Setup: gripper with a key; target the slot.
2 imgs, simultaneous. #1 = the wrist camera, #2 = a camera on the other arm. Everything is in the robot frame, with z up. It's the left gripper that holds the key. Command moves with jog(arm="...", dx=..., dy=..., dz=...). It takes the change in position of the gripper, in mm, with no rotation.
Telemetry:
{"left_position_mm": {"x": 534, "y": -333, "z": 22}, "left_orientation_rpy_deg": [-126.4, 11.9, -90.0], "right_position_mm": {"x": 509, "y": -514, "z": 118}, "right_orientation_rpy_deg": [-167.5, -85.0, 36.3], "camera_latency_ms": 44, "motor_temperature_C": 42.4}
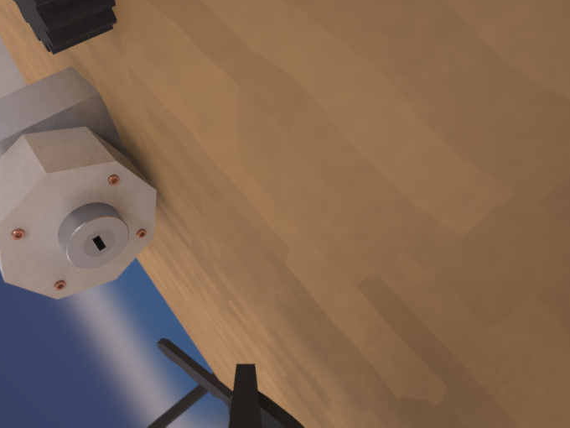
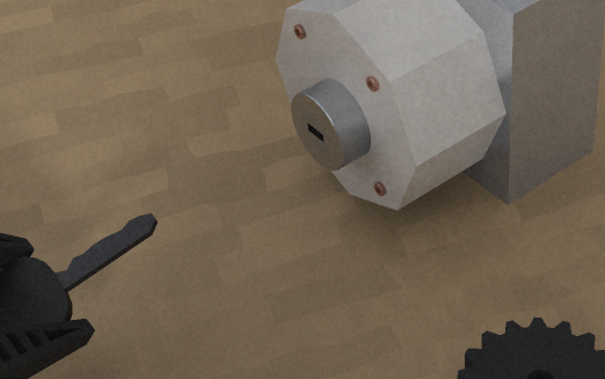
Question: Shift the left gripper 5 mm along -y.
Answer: jog(arm="left", dx=0, dy=-5, dz=0)
